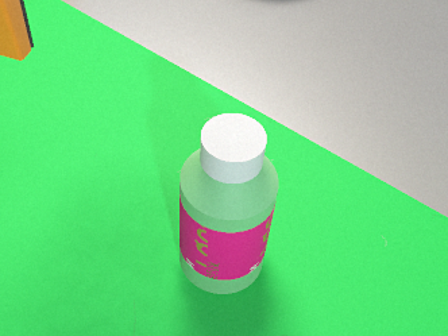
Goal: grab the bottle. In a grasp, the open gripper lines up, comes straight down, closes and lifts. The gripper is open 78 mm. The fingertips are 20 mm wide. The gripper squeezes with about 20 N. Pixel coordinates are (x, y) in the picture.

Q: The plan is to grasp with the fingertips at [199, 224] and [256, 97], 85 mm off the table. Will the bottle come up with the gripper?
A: Yes.
